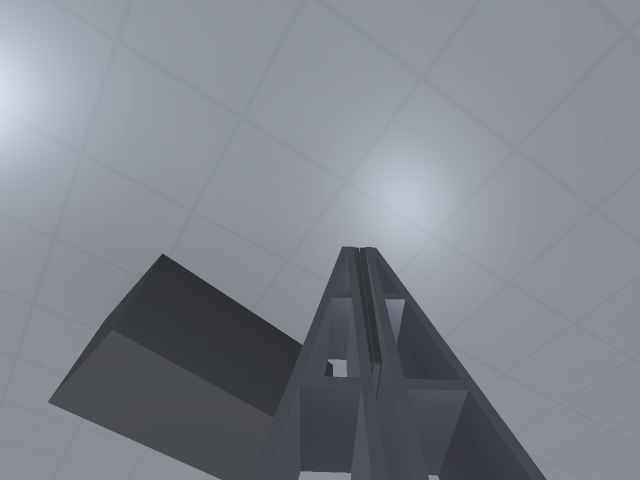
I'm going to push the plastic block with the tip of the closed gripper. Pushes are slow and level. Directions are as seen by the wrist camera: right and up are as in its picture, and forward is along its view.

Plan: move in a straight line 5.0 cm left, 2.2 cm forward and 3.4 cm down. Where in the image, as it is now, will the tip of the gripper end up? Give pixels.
[199, 365]

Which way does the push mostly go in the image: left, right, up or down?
left

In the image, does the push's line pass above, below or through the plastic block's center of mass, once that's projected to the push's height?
Above it

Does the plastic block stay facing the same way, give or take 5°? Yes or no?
No

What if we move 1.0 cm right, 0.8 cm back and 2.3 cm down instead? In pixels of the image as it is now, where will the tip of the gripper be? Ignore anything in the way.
[399, 361]

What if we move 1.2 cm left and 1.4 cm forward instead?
[314, 264]

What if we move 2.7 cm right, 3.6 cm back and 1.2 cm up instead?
[528, 215]

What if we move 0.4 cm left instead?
[341, 267]
